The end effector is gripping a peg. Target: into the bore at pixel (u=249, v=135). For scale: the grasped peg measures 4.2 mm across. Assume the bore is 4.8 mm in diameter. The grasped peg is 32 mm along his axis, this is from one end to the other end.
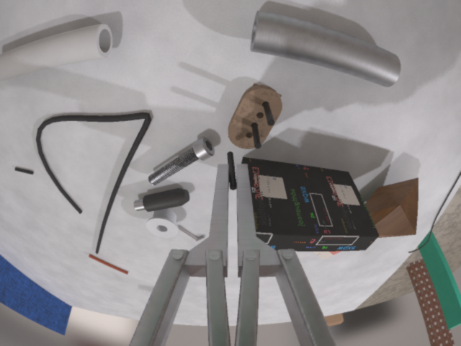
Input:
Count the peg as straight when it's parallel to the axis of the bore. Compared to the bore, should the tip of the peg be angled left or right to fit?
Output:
Right.
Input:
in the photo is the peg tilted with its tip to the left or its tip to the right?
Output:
left
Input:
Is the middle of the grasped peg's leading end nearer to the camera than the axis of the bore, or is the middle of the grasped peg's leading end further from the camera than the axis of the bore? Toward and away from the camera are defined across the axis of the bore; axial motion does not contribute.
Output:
Further
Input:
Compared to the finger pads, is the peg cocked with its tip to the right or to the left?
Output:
Left
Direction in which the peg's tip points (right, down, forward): [-0.07, -0.68, 0.73]
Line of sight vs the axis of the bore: 32°
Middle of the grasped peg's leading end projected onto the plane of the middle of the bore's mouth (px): (230, 143)
